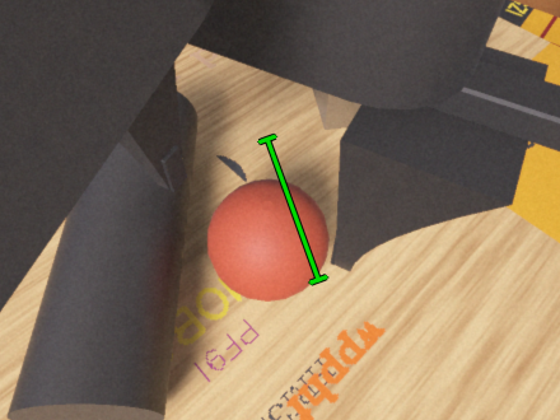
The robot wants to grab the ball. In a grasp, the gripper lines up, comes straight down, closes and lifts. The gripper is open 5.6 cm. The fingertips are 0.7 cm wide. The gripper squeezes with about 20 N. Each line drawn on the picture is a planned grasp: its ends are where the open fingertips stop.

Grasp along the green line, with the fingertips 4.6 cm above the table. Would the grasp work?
No.
